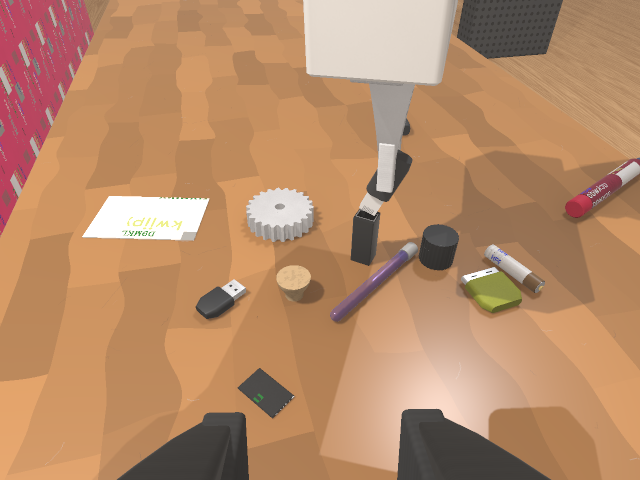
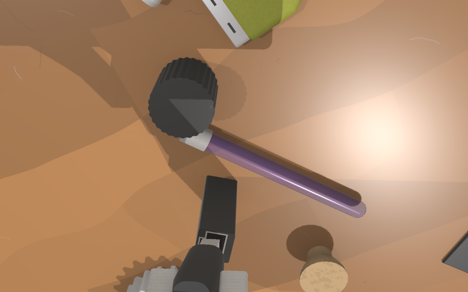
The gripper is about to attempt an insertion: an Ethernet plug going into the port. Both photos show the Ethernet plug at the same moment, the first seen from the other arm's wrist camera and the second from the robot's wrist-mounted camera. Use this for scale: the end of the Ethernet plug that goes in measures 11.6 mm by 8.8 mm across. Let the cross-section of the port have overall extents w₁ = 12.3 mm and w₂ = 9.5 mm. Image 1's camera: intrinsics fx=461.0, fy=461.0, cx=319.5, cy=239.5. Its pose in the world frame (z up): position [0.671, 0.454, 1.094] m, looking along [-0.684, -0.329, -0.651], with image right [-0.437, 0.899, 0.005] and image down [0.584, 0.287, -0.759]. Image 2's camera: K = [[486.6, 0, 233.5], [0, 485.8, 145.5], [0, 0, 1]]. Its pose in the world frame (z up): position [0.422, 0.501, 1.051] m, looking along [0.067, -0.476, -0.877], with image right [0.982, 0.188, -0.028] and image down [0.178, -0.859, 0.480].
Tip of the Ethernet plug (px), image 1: x=367, y=209
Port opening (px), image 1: x=366, y=215
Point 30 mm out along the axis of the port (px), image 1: x=370, y=177
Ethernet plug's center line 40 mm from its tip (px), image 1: x=396, y=163
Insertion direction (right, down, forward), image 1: [0.00, 0.76, 0.65]
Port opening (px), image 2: x=214, y=246
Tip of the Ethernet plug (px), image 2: x=210, y=253
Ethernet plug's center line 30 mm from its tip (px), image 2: x=199, y=283
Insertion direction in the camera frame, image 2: [0.03, -0.48, 0.88]
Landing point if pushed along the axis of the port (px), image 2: x=211, y=246
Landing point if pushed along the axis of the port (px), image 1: x=366, y=214
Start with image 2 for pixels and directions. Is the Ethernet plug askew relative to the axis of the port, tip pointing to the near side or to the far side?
Far side
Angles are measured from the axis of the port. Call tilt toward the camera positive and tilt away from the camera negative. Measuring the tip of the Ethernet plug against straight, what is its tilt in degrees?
-22°
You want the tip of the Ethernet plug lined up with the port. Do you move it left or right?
Right
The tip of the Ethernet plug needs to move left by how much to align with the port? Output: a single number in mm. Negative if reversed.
-1.0
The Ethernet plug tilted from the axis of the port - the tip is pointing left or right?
Right
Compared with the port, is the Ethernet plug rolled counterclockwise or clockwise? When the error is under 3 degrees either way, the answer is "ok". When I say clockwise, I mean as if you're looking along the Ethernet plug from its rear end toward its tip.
Counterclockwise
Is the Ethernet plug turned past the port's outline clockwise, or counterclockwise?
counterclockwise
